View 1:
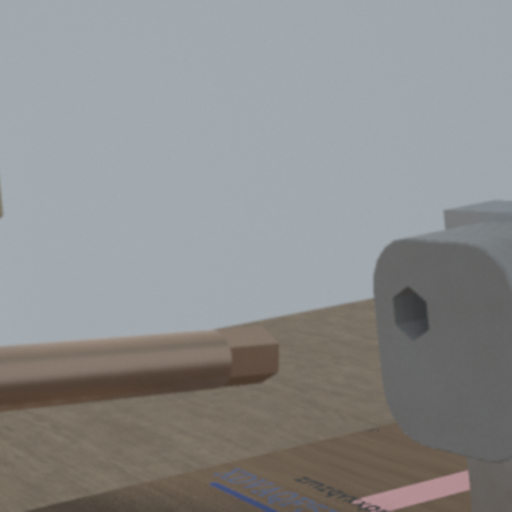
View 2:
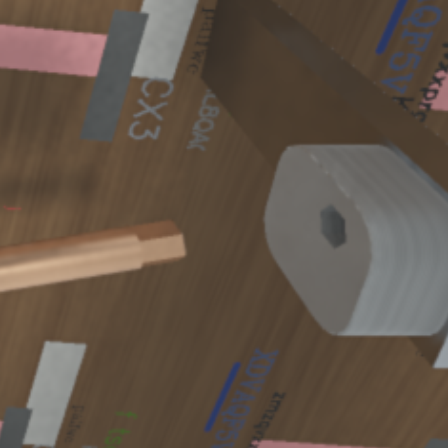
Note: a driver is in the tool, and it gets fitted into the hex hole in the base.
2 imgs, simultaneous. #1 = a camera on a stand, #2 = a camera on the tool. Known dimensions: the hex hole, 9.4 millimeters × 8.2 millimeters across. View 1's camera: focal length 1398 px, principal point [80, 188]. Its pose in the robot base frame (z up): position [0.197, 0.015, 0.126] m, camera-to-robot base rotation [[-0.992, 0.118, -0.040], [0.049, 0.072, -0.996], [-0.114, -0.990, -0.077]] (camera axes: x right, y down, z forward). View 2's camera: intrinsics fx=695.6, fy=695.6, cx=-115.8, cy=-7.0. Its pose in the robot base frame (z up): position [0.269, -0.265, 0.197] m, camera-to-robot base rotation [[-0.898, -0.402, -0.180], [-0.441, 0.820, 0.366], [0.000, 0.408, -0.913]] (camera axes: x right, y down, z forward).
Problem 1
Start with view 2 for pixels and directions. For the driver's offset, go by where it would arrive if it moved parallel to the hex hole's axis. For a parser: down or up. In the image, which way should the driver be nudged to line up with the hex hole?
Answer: up
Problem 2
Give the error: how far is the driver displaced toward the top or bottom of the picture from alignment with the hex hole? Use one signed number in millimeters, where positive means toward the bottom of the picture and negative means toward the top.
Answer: +2.8 mm
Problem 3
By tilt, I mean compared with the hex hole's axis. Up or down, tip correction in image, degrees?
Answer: Down 8°
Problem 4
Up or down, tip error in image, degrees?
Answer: Up 8°
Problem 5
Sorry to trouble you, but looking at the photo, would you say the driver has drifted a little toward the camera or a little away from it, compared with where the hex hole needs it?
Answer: away
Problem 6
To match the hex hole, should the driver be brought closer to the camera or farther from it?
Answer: Closer
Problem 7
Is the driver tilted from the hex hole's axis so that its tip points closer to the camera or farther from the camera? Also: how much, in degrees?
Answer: farther, 3°
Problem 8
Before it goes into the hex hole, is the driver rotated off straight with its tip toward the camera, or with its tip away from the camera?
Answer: It's rotated with its tip away from the camera.
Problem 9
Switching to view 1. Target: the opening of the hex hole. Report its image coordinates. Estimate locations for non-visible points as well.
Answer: [410, 313]
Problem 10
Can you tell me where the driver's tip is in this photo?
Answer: [264, 354]
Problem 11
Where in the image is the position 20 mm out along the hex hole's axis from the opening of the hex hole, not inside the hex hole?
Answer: [315, 336]
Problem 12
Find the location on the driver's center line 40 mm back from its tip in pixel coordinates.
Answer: [41, 375]
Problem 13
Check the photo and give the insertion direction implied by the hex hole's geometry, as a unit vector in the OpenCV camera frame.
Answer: [0.87, -0.14, 0.47]
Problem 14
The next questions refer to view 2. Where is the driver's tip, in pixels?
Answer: [176, 239]
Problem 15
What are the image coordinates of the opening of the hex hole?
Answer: [332, 226]
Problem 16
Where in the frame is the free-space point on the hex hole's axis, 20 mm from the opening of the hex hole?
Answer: [239, 226]
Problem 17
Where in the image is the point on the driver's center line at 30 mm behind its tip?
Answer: [43, 261]
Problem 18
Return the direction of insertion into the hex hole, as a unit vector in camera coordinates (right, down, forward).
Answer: [1.00, 0.00, 0.00]
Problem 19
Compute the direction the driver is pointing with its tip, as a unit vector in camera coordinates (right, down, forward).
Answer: [0.99, -0.12, 0.09]
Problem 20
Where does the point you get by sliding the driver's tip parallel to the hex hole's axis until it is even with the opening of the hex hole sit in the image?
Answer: [328, 239]
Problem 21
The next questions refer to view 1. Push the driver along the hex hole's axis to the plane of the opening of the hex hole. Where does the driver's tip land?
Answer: [426, 315]
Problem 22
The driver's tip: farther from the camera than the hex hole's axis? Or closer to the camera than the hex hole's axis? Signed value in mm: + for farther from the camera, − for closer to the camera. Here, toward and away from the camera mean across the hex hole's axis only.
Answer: -3.7
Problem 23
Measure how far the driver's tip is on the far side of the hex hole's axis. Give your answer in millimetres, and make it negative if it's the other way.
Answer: -3.7
